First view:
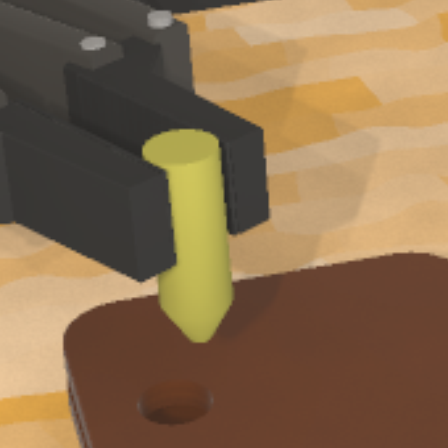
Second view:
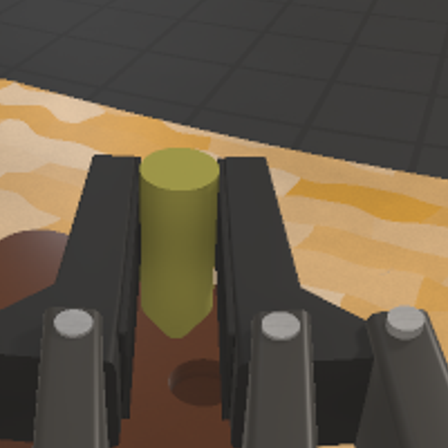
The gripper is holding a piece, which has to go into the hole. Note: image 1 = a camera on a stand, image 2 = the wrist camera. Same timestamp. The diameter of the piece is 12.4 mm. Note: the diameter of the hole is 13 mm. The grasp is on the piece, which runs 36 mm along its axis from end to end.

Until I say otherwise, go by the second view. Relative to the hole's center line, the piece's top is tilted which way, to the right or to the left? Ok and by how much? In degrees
0°
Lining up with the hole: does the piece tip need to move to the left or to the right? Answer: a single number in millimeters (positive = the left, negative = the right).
-5
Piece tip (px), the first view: (200, 336)
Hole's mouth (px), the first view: (175, 402)
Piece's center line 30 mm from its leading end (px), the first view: (184, 181)
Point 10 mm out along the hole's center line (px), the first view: (171, 354)
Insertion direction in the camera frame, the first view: [0.04, 0.87, 0.50]
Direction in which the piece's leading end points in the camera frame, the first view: [0.07, 0.88, 0.48]
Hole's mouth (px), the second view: (203, 382)
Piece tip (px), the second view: (176, 331)
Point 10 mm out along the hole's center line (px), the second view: (205, 344)
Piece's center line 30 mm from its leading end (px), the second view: (178, 200)
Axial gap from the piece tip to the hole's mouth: 12 mm
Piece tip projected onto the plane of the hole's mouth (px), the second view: (175, 375)
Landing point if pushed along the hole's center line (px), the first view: (204, 393)
